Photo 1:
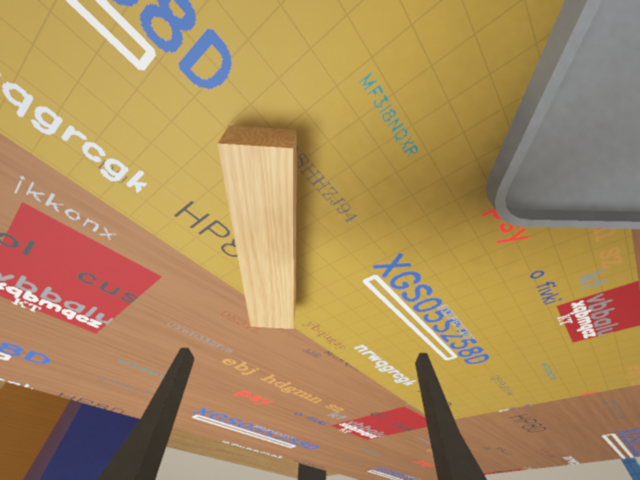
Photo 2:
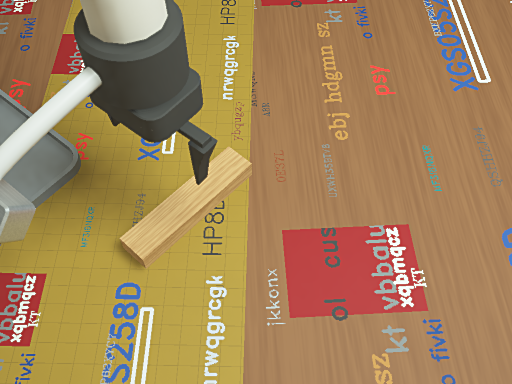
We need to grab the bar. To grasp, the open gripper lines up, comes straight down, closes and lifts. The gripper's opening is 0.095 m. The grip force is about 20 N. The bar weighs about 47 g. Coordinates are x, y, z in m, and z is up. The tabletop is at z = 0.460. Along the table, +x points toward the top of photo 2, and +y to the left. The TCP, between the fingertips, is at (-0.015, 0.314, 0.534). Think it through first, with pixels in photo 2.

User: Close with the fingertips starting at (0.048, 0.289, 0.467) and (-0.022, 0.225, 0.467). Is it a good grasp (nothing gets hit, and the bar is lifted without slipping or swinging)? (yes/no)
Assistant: Open fingertips: (199, 141) and (264, 199)
Their height above the table: 0.007 m
Way in: clear.
The fingers overlap it by 0.011 m from their tips.
Width at the pads: 0.031 m
Once gripped, the pads press on it about 5° from head-on.
Weight: about 47 g
Center of mass: (189, 204), 0.055 m horizontally from the middle of where it's gripped
The pads can hold that.
Answer: yes
